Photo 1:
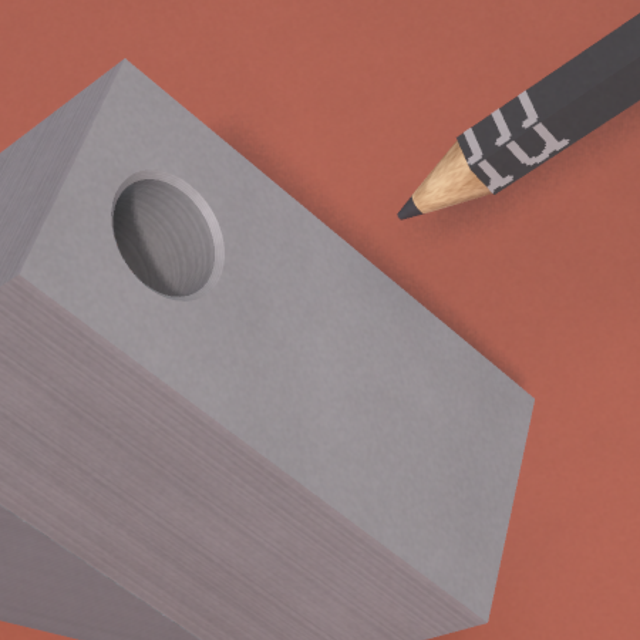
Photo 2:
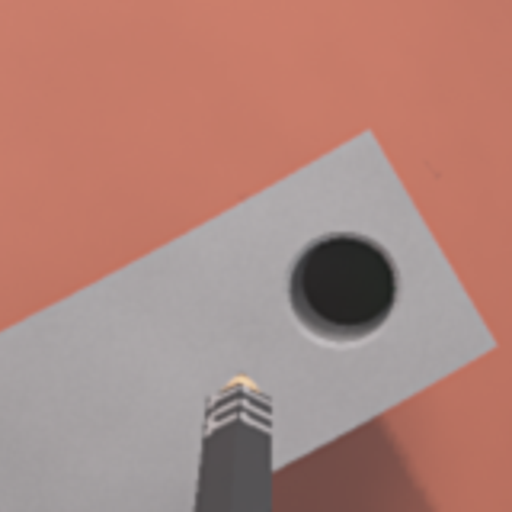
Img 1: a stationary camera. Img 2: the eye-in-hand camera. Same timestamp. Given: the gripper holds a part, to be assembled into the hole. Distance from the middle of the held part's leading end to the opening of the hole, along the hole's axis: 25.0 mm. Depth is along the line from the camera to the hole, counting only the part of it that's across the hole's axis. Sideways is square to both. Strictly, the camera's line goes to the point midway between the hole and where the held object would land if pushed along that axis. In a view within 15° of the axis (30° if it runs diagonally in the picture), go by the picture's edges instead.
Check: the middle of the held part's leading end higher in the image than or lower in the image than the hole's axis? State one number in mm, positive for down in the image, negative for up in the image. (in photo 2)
10
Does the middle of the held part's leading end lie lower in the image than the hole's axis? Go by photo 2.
Yes
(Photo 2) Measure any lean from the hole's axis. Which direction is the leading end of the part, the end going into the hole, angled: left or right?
left
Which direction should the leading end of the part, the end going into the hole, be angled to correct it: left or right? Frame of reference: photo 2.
right
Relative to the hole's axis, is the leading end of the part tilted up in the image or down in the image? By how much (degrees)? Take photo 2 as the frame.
18.3° up
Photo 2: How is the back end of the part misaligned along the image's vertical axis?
Tilted down
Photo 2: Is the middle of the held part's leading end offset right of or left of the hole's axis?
Left
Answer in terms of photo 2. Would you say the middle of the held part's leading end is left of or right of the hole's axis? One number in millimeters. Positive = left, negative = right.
12
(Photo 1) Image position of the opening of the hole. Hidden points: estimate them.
[169, 234]
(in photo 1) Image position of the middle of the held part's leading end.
[399, 216]
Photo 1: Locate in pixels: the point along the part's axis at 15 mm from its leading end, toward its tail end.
[502, 148]
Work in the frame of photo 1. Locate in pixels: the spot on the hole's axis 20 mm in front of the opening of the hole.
[272, 171]
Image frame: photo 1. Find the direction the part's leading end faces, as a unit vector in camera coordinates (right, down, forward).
[-0.74, 0.51, 0.43]
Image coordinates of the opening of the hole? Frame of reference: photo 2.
[342, 290]
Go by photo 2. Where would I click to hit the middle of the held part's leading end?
[242, 375]
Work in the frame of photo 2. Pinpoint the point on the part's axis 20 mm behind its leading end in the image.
[237, 445]
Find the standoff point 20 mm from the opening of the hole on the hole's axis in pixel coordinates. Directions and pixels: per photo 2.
[336, 297]
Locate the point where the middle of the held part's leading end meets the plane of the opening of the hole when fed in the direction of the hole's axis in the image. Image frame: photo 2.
[260, 357]
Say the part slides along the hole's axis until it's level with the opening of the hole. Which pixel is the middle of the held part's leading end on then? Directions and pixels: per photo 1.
[264, 288]
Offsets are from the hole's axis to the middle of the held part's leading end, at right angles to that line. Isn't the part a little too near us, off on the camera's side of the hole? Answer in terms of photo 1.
No
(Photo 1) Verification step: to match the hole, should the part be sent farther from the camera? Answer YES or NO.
NO
